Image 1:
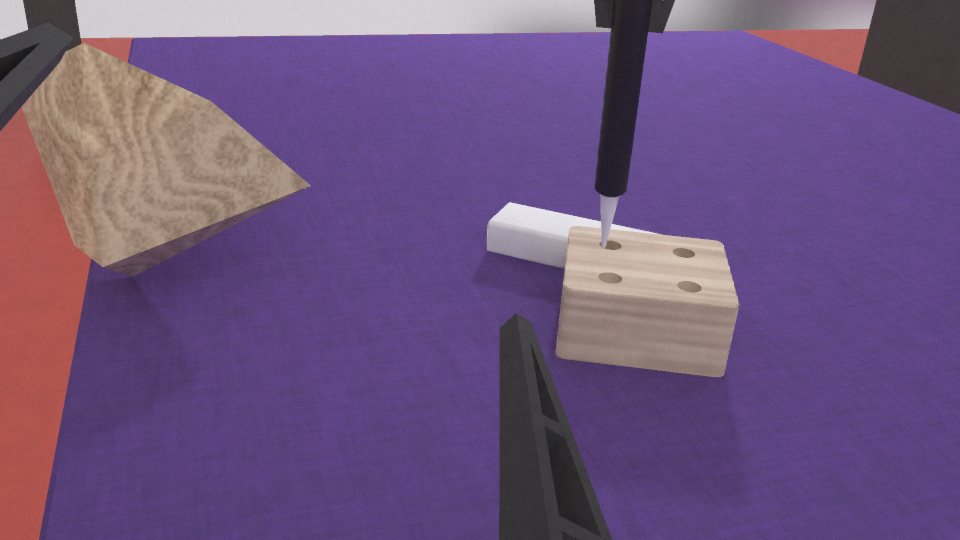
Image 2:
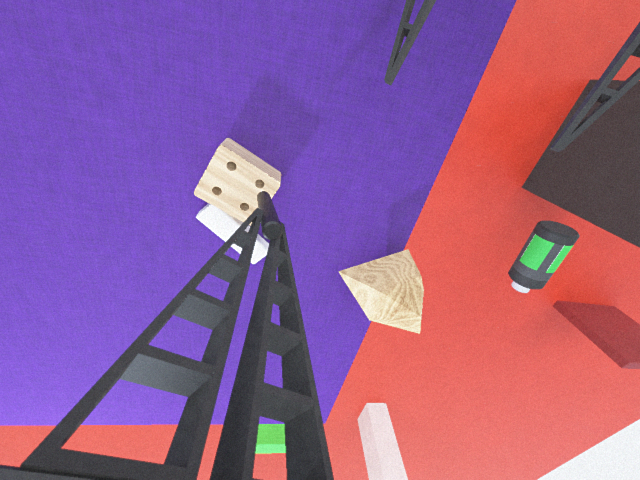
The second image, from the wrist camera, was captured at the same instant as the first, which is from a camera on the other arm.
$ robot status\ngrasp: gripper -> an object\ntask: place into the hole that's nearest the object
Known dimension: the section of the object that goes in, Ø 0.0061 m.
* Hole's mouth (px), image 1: (610, 277)
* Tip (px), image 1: (603, 246)
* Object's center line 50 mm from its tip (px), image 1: (620, 105)
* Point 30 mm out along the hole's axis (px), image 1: (622, 190)
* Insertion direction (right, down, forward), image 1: [-0.05, 0.89, 0.46]
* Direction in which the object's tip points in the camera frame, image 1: [0.00, 0.76, 0.65]
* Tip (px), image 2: (262, 191)
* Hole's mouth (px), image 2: (259, 184)
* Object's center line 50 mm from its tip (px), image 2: (266, 207)
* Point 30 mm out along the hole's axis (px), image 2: (255, 198)
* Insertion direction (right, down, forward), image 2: [-0.09, -0.54, 0.84]
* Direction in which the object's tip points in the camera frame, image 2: [-0.25, -0.36, 0.90]
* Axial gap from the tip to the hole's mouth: 10.6 mm
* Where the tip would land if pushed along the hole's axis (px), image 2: (263, 186)
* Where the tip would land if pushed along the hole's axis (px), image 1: (599, 276)
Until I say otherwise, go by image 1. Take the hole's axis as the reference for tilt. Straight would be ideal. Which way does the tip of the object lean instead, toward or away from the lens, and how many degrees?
Away from the lens, 14°
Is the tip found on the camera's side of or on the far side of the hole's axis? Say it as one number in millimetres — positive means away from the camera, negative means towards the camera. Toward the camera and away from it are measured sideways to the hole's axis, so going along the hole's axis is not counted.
0.0
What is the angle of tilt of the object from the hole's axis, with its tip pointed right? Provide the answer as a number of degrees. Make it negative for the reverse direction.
0
